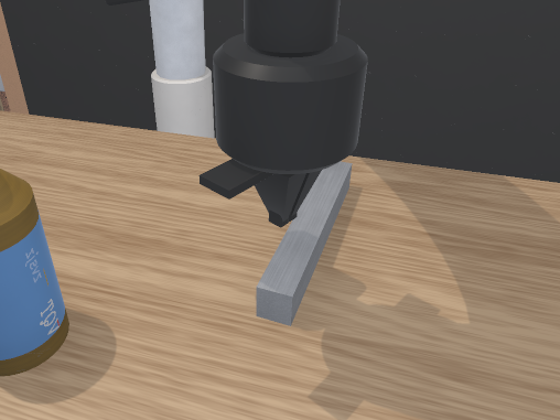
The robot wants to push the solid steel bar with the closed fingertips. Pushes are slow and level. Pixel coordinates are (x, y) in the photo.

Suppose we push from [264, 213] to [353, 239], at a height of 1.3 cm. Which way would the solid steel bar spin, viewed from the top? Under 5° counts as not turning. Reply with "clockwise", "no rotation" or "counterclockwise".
clockwise
